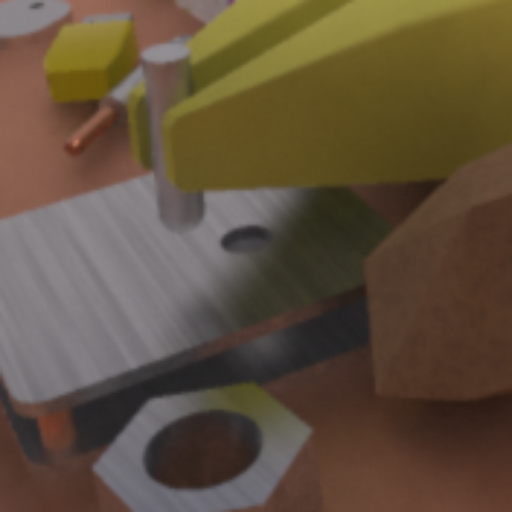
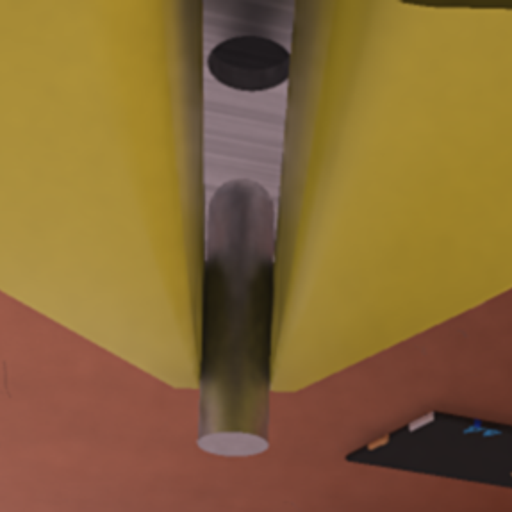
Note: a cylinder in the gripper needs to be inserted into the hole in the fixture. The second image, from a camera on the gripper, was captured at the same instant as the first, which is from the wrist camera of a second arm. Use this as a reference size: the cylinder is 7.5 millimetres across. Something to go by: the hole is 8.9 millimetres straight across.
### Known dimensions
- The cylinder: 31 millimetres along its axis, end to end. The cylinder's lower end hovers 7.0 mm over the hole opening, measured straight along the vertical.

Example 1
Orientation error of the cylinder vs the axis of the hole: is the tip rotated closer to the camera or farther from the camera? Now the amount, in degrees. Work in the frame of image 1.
0°
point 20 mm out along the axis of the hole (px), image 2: (239, 243)
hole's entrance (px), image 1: (246, 239)
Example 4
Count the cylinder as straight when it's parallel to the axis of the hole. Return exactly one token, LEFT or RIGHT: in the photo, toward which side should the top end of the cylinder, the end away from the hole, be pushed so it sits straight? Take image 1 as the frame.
LEFT
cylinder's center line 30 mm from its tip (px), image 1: (166, 58)
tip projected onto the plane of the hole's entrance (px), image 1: (189, 267)
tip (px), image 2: (242, 184)
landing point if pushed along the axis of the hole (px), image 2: (245, 128)
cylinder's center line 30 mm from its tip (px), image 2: (233, 435)
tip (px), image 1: (183, 230)
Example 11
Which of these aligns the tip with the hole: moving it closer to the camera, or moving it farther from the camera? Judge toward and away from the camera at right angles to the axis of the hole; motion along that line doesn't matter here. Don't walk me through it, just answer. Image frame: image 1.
farther
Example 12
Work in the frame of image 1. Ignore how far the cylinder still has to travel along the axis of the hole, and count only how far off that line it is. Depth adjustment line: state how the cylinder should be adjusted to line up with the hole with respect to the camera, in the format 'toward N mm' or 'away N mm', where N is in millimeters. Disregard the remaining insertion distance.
away 5 mm
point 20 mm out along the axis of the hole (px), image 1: (230, 133)
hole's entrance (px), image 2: (250, 64)
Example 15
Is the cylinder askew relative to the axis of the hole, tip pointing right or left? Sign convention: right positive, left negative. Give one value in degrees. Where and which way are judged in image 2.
-1
